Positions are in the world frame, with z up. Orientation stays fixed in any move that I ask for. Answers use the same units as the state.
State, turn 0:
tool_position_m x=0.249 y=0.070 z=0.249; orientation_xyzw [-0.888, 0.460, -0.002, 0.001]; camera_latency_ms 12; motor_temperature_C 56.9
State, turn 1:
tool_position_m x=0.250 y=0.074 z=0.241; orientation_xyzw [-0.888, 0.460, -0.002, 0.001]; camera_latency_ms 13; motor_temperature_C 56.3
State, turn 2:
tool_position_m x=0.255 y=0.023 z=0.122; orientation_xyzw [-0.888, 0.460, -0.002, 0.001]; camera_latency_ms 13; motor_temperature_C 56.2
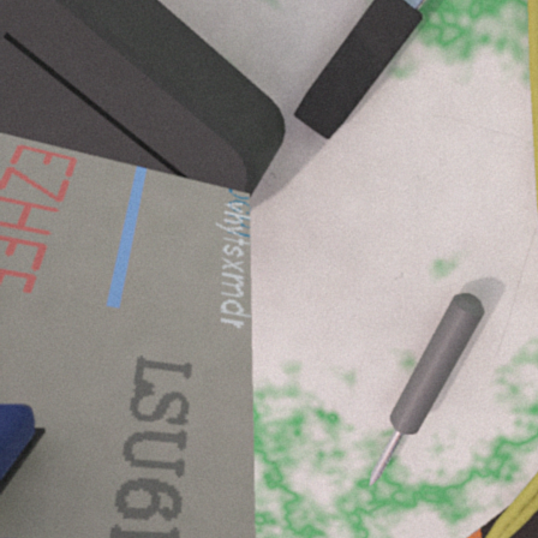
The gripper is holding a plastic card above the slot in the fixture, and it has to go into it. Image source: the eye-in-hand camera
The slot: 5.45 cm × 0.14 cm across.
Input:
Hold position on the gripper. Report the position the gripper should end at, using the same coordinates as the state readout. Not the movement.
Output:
x=0.255 y=0.023 z=0.122

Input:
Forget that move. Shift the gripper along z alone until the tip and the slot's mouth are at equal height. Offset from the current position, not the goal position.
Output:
x=0.000 y=0.000 z=-0.024
